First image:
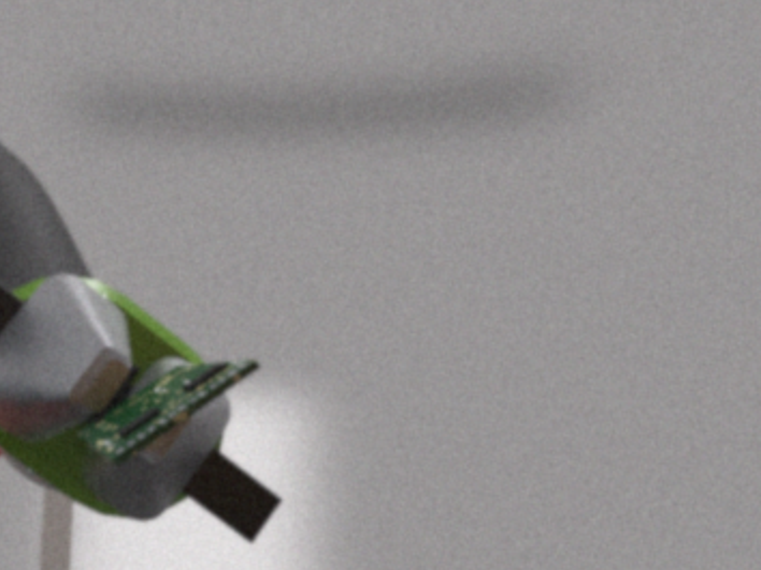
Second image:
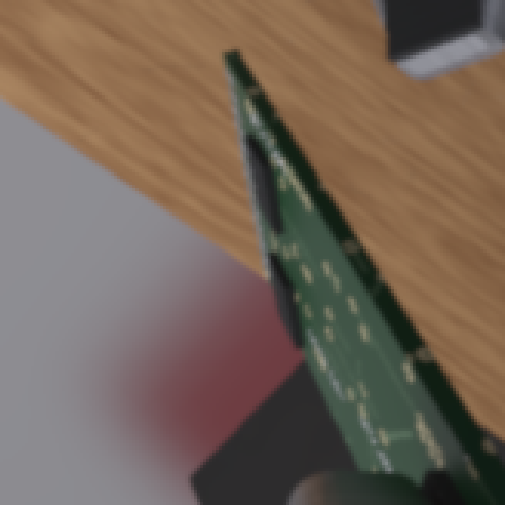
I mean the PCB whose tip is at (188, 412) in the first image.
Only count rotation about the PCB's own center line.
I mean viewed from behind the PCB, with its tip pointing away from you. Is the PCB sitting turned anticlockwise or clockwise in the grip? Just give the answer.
anticlockwise
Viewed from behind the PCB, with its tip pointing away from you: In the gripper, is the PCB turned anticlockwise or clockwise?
anticlockwise
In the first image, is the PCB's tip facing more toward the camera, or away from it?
toward
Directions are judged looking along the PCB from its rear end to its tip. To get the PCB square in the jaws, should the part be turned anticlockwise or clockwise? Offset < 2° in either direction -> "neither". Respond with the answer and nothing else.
clockwise
